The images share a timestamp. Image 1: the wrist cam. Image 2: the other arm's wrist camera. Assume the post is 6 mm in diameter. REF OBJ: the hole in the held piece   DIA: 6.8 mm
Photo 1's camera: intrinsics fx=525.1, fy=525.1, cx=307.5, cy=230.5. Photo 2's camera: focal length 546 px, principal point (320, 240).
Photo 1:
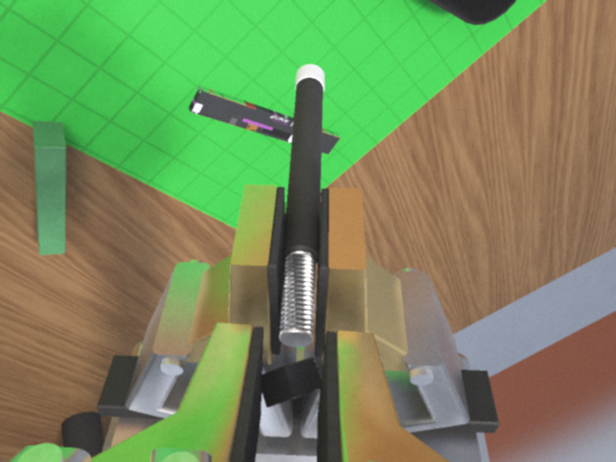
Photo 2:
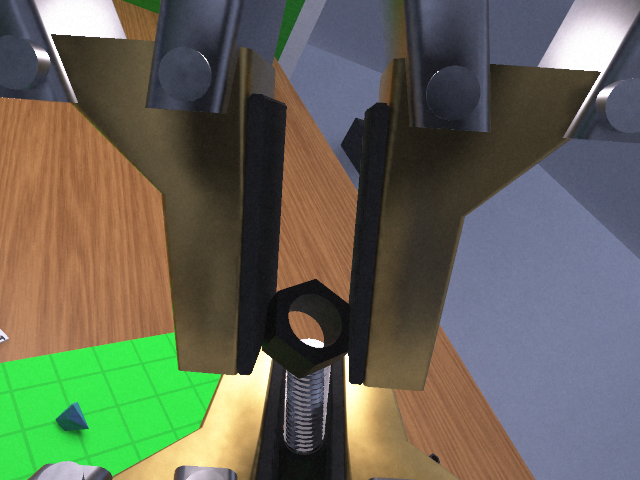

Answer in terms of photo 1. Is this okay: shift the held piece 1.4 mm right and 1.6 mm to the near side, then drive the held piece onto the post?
No. Tilt the held piece's tail end 22.0° left and 21.3° to the near side, pivoting on its leading end. Then make that move, and push it straight on.
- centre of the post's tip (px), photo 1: (296, 339)
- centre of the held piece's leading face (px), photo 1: (286, 367)
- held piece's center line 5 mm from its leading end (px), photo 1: (296, 396)
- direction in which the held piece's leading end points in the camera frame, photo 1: [-0.33, -0.90, 0.29]
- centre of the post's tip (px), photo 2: (309, 353)
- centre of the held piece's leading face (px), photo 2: (299, 336)
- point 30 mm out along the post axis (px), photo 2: (324, 137)
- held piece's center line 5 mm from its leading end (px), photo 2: (315, 320)
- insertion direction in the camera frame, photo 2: [-0.06, 0.84, 0.54]
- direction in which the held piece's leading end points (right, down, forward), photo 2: [-0.40, 0.51, 0.76]
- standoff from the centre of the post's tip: 4.3 mm
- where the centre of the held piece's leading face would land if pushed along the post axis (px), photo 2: (297, 361)
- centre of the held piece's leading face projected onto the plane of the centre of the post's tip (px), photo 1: (287, 343)
